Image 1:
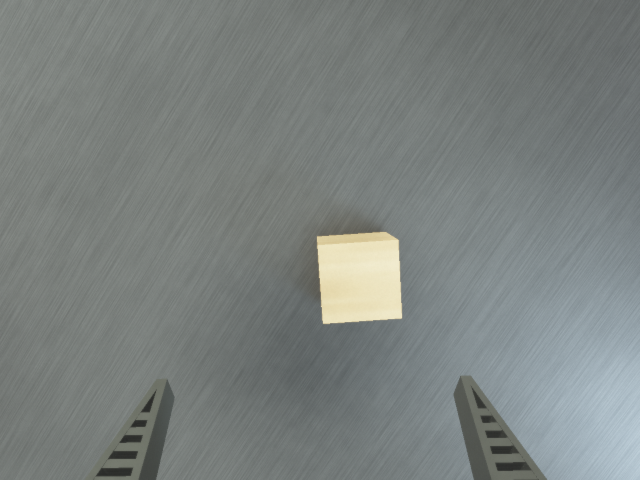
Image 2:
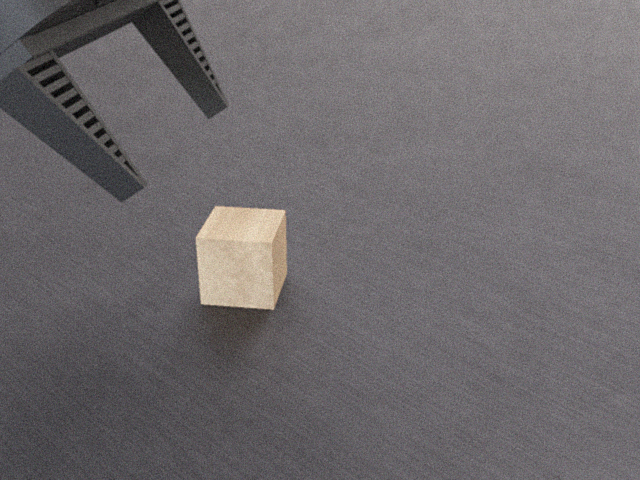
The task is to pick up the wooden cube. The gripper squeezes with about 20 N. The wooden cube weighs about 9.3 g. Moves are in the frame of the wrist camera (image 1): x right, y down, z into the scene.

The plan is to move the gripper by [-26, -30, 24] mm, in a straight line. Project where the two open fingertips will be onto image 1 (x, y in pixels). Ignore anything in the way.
[115, 271] and [354, 269]

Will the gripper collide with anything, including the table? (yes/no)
yes
